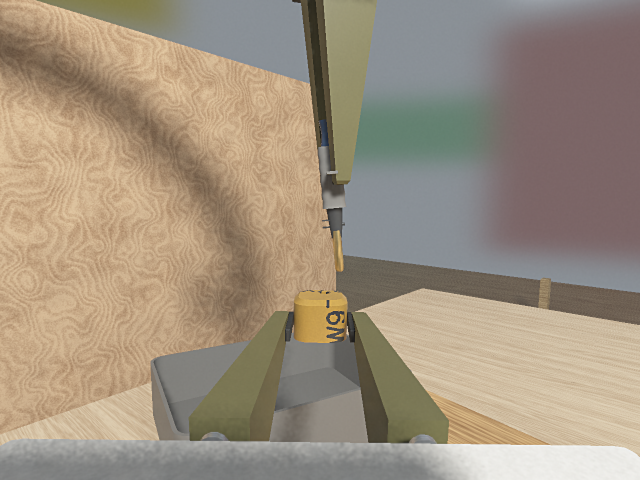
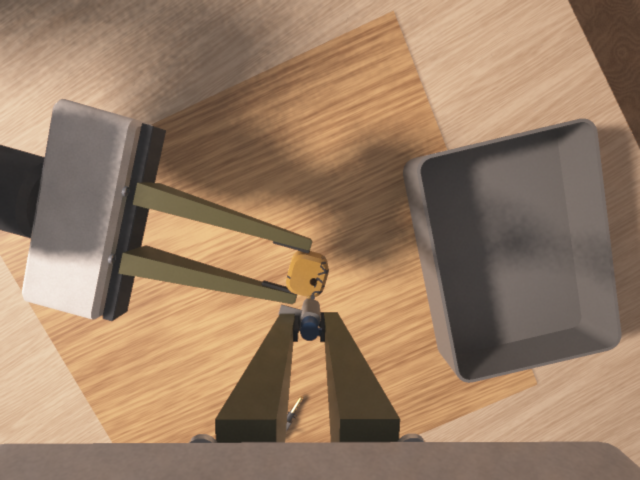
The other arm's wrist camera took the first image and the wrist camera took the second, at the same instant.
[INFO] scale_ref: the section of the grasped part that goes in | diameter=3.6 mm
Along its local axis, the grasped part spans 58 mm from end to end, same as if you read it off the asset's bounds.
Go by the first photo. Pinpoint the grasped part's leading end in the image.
(339, 270)
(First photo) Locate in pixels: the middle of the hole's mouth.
(324, 292)
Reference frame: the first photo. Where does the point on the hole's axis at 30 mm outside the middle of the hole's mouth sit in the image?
(325, 218)
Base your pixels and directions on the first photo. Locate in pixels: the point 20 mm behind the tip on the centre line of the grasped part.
(335, 221)
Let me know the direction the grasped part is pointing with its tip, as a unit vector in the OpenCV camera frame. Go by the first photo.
[0.09, 0.98, 0.15]
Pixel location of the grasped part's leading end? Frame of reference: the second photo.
(310, 298)
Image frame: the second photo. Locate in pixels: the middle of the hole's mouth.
(313, 281)
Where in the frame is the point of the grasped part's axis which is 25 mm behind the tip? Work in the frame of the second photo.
(309, 309)
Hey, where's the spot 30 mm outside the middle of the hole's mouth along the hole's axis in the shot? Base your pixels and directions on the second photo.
(314, 300)
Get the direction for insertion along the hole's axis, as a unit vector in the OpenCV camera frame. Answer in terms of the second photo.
[-0.03, -0.17, 0.99]
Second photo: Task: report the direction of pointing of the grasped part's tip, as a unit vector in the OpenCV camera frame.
[-0.03, -0.06, 1.00]
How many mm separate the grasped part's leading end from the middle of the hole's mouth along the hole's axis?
9.0 mm
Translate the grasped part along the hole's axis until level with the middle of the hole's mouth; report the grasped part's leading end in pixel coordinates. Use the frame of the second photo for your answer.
(310, 293)
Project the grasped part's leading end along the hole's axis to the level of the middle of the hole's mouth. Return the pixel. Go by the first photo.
(339, 292)
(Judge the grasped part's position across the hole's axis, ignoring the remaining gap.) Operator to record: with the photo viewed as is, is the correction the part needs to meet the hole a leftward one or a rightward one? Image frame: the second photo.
Rightward
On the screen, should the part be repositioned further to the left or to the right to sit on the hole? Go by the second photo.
It should be repositioned further to the right.
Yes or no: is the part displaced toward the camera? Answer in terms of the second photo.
No
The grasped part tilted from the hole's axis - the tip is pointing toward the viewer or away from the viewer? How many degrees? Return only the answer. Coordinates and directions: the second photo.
6 degrees away
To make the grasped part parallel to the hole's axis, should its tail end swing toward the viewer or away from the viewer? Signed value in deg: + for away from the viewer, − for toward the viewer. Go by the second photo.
6
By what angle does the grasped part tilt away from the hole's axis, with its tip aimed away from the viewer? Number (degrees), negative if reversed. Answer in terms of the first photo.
2
